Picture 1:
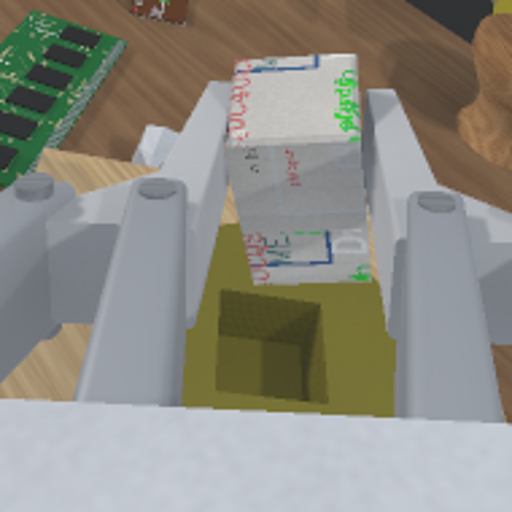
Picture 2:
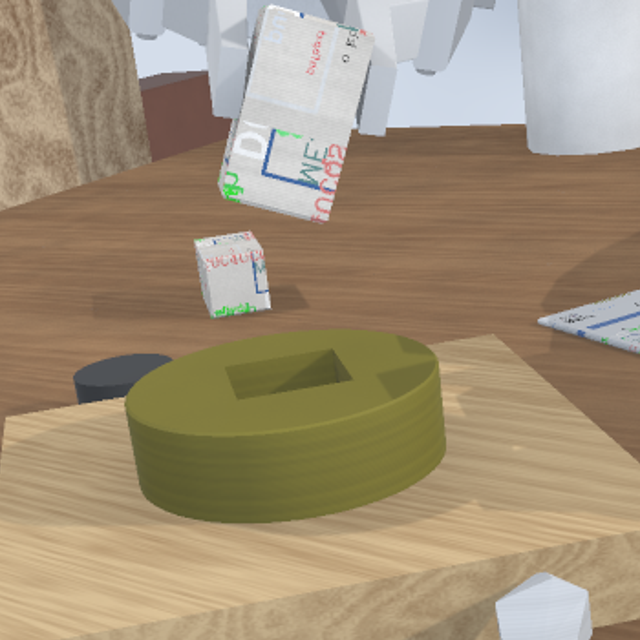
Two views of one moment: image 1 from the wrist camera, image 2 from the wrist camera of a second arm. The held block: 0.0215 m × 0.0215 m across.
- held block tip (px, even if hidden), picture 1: [313, 237]
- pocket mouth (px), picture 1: [271, 343]
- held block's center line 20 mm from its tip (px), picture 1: [303, 166]
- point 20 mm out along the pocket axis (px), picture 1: [297, 288]
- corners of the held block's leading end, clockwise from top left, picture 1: [266, 200], [362, 196], [366, 280], [259, 283]
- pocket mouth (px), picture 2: [286, 373]
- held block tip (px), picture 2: [269, 205]
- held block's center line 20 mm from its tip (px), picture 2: [294, 107]
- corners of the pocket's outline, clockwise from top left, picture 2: [224, 366], [332, 348], [353, 380], [237, 400]
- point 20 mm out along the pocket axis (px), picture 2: [274, 282]
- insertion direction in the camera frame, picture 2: [0.12, 0.91, 0.38]
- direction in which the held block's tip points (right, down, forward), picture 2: [-0.25, 0.92, 0.28]
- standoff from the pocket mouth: 35.9 mm
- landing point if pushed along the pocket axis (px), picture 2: [292, 371]
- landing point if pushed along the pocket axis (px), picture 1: [266, 344]

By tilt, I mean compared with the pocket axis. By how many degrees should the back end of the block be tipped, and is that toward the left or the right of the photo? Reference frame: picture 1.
20°, toward the right.

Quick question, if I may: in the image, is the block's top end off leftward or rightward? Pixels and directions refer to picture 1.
It is off 20° leftward.

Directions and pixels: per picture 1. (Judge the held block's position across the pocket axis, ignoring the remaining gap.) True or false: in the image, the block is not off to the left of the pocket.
False

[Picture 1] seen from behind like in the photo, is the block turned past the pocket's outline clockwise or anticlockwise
clockwise

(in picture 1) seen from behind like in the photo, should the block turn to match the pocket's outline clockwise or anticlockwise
anticlockwise

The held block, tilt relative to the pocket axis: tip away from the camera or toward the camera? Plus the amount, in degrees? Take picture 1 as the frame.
11 degrees away

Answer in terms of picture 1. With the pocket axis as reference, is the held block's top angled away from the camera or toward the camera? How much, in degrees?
11 degrees toward

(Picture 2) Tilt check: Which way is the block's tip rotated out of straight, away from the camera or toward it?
The tip is rotated 5° toward the camera.

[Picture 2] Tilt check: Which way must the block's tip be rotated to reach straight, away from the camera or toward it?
The tip must be rotated 5° away from the camera.
